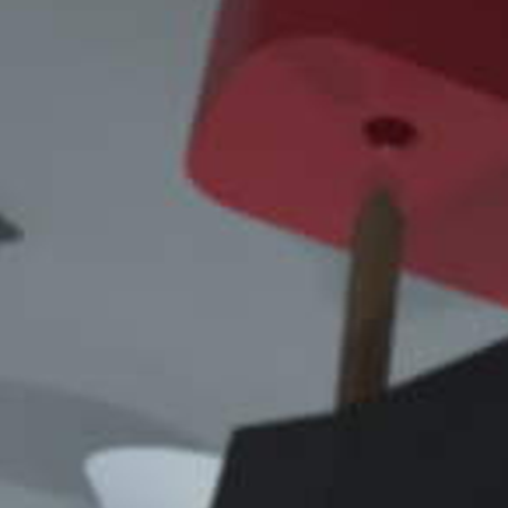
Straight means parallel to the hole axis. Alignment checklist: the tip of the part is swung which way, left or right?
left
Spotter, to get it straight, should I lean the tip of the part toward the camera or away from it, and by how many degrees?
Away from the camera, 3°
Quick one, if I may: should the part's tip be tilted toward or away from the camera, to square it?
Away
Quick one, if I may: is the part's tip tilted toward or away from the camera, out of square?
Toward
